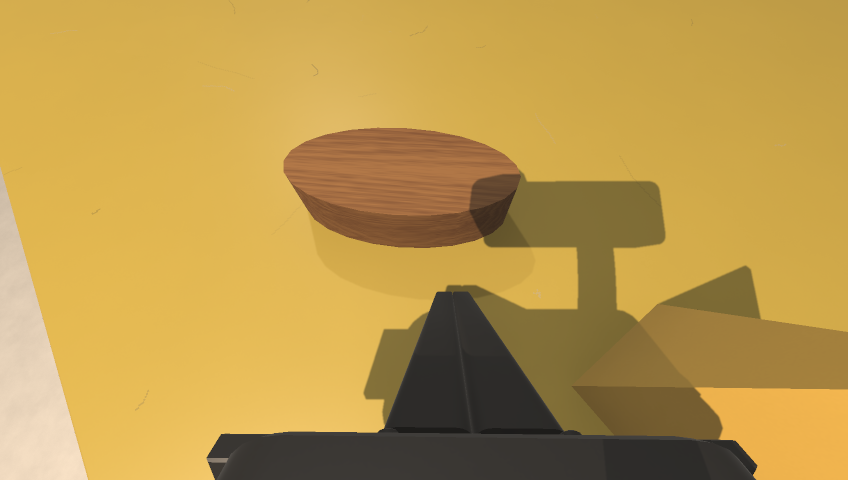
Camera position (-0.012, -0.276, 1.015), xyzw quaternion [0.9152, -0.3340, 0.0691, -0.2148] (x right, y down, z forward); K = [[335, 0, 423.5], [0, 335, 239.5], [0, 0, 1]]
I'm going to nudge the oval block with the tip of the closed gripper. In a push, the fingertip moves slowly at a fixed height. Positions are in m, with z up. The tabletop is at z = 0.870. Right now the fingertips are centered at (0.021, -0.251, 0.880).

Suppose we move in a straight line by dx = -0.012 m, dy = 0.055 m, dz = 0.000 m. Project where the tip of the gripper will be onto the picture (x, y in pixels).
(352, 224)

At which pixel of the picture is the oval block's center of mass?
(402, 189)

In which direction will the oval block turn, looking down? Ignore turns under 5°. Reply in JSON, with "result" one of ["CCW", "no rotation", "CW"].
{"result": "CW"}

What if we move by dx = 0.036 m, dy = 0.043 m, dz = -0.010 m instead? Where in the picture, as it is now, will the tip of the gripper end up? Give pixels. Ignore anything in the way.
(447, 196)
